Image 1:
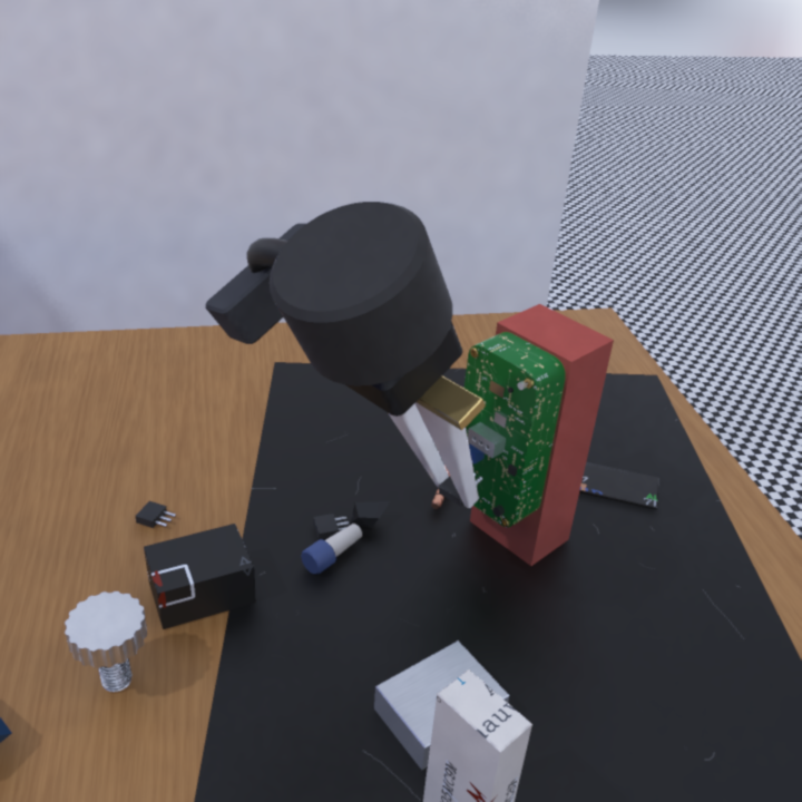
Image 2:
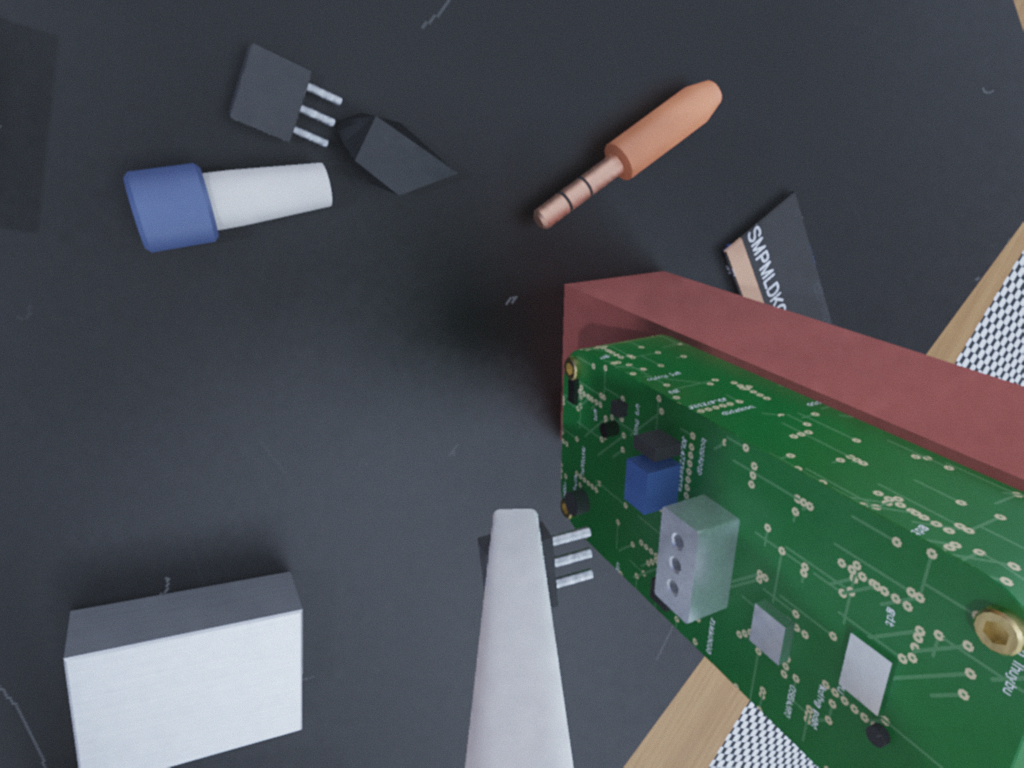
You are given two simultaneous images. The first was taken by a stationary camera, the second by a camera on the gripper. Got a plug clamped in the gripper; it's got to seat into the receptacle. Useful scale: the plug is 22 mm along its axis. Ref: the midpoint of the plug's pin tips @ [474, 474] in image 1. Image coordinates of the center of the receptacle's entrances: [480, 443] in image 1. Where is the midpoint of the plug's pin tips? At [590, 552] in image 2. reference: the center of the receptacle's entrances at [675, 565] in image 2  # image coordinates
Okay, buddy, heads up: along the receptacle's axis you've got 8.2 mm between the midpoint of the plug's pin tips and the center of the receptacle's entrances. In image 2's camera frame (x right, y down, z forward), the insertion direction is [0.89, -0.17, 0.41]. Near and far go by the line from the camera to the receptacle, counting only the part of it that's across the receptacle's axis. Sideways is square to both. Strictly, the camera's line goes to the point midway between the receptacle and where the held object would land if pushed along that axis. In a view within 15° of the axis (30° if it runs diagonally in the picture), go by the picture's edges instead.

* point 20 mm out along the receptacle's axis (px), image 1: [456, 456]
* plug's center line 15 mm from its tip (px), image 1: [457, 489]
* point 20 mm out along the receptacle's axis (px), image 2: [582, 598]
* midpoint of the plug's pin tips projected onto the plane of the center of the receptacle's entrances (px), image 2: [623, 541]
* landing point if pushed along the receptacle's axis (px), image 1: [483, 468]
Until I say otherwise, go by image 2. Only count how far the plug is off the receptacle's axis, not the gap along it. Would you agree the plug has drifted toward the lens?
No
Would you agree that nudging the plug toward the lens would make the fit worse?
No
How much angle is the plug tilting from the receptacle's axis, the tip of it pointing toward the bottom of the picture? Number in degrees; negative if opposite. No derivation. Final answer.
3
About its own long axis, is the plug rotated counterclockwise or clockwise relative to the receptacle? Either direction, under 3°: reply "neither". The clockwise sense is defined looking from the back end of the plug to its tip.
neither
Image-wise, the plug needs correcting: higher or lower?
Lower
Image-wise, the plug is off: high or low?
High
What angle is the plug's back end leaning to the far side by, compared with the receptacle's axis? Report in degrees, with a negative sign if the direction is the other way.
10
